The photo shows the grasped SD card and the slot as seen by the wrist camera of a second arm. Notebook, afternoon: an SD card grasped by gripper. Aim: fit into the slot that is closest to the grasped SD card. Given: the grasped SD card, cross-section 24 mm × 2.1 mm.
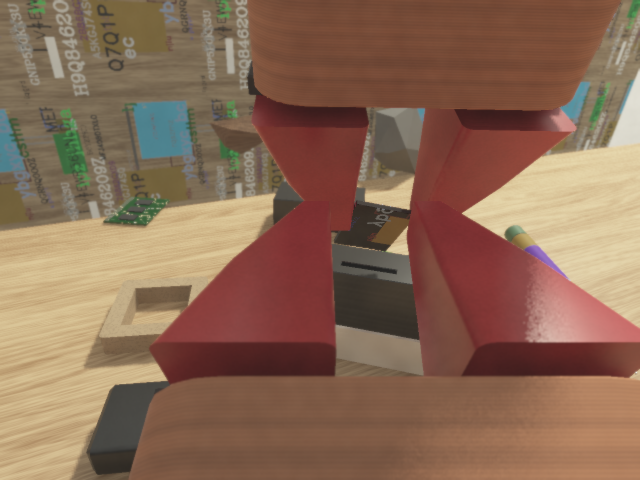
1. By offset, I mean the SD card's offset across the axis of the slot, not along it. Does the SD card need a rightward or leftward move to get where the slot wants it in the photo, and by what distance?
Rightward, 4.8 mm
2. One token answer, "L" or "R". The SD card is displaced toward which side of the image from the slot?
L
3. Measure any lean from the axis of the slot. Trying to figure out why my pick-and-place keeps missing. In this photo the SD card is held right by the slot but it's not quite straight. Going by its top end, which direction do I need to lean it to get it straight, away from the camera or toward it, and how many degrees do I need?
Away from the camera, 29.7°
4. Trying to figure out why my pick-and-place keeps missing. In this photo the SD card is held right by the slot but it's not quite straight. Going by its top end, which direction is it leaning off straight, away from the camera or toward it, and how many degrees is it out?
Toward the camera, 29.7°
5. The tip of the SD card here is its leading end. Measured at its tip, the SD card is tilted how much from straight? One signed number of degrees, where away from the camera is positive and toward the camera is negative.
+29.7°
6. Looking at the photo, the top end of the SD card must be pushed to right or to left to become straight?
left
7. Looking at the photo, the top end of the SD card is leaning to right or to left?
right
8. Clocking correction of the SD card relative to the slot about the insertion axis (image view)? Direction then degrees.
CW 14.6 deg
